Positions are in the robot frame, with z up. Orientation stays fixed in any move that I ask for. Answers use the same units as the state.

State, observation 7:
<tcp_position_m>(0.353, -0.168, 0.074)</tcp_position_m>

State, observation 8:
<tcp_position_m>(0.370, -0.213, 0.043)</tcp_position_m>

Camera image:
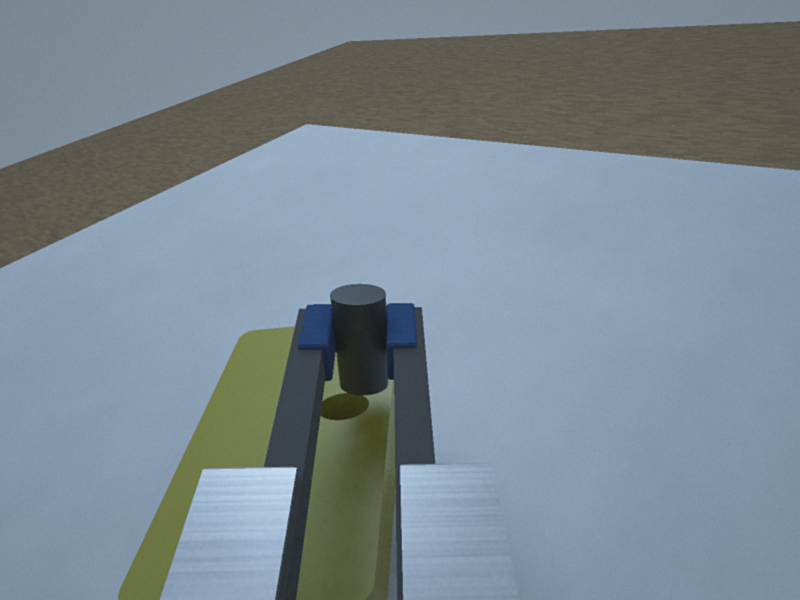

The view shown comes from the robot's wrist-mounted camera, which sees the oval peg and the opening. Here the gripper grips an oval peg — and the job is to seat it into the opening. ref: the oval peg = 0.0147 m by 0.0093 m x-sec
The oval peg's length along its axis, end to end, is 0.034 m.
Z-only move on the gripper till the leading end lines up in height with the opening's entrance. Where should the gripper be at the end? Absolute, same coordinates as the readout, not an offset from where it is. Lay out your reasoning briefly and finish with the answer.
Now at (0.370, -0.213, 0.043)
Move by (0.000, 0.000, -0.008)
x: 0.370 + 0.000 = 0.370
y: -0.213 + 0.000 = -0.213
z: 0.043 - 0.008 = 0.035
Answer: (0.370, -0.213, 0.035)
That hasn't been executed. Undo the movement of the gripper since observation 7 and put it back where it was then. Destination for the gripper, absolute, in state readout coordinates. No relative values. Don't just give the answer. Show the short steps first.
Now at (0.370, -0.213, 0.043)
Move by (-0.017, 0.045, 0.031)
x: 0.370 - 0.017 = 0.353
y: -0.213 + 0.045 = -0.168
z: 0.043 + 0.031 = 0.074
Answer: (0.353, -0.168, 0.074)
